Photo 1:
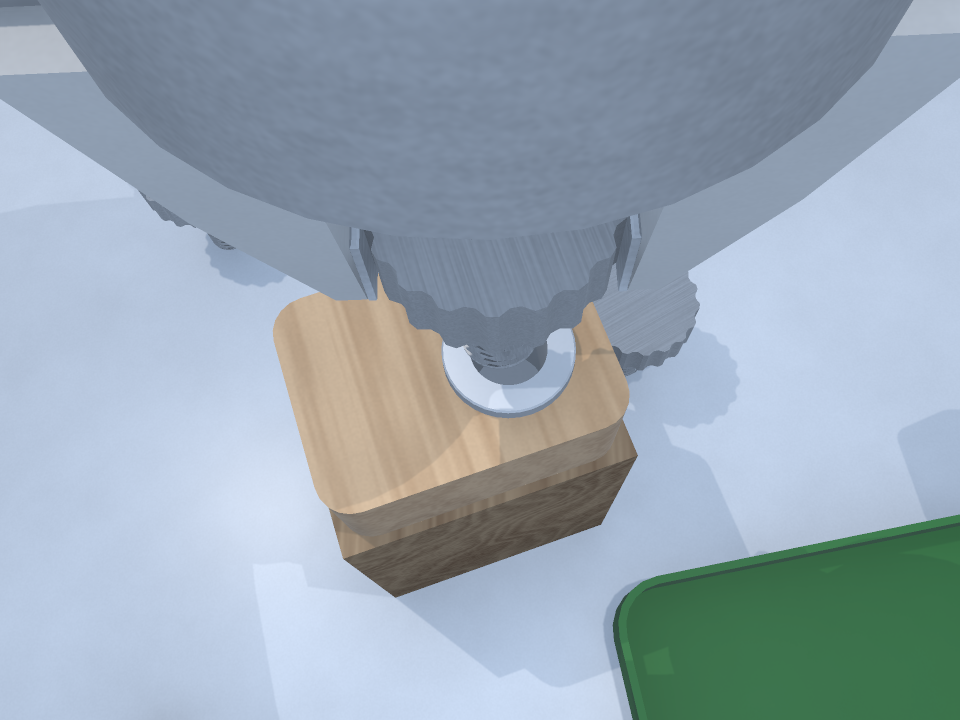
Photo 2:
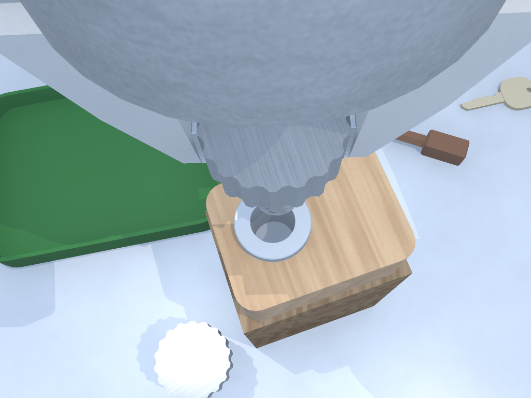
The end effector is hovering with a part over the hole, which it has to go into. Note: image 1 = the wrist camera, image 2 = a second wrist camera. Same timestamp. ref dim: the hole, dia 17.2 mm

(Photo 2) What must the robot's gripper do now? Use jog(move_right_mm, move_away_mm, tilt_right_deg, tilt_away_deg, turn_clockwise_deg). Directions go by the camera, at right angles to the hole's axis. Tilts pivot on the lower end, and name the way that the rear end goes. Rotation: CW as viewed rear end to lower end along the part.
jog(-1.9, -3.7, 0, 0, 0)
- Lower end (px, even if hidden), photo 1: (499, 333)
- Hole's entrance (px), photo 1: (508, 348)
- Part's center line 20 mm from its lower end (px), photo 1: (497, 290)
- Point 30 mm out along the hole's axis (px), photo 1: (507, 289)
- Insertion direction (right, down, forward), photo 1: [0.04, 0.35, 0.94]
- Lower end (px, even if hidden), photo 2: (276, 195)
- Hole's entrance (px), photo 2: (272, 221)
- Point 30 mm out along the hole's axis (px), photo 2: (270, 192)
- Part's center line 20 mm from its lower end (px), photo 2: (275, 172)
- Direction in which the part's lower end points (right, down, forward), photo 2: [0.04, 0.35, 0.94]
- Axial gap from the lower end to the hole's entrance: 18 mm
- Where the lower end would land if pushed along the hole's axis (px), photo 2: (277, 211)
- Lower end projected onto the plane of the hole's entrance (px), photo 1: (500, 364)
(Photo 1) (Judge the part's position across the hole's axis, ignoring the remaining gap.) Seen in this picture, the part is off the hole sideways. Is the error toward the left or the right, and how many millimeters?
Toward the left, 2 mm
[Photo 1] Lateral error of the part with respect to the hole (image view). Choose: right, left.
Left
